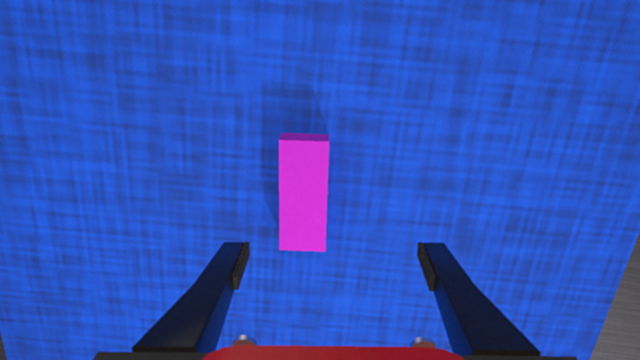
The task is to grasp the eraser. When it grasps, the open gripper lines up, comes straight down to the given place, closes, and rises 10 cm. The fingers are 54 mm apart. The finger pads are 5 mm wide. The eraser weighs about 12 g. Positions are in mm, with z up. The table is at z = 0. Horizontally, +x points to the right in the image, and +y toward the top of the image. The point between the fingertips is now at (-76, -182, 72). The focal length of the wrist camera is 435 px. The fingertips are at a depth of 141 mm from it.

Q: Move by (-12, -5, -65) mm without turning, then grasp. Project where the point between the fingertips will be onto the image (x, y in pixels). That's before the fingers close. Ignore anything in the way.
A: (306, 187)

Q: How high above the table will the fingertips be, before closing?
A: 7 mm

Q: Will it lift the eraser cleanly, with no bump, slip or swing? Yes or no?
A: Yes

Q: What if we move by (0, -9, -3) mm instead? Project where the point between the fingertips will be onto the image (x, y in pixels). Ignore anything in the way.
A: (332, 266)
